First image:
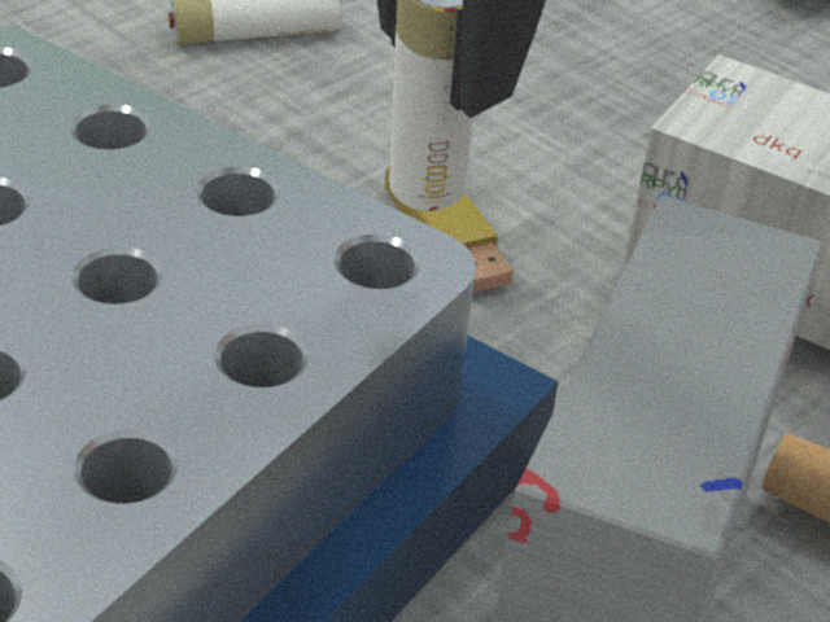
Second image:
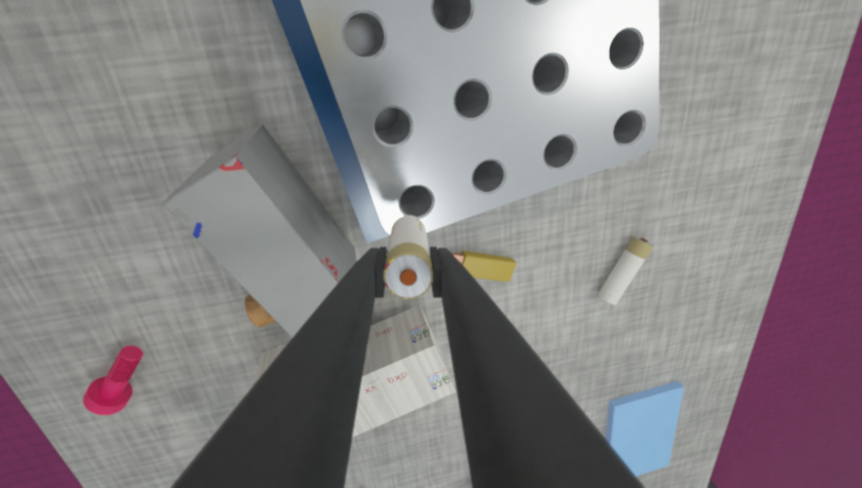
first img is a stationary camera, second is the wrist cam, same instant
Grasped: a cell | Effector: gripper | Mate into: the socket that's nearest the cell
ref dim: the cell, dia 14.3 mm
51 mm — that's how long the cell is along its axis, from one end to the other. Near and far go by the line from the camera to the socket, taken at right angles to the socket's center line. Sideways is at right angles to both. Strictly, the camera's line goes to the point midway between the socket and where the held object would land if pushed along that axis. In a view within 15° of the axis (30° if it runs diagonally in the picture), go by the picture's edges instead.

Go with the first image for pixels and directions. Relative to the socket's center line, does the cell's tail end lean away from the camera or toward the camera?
toward

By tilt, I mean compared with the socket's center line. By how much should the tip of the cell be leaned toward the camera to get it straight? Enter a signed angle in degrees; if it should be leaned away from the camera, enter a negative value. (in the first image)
14°

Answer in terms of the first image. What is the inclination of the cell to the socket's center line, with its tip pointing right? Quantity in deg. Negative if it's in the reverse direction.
1

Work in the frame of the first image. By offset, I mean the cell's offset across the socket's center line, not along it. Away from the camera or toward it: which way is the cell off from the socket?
toward

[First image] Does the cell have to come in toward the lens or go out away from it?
out
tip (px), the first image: (427, 182)
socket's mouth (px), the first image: (377, 261)
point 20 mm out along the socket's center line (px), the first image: (383, 178)
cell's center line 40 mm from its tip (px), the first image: (440, 24)
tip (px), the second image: (408, 232)
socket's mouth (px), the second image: (416, 202)
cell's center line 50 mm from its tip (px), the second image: (408, 276)
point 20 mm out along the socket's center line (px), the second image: (426, 219)
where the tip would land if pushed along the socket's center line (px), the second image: (399, 212)
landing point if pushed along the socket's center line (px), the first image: (419, 274)
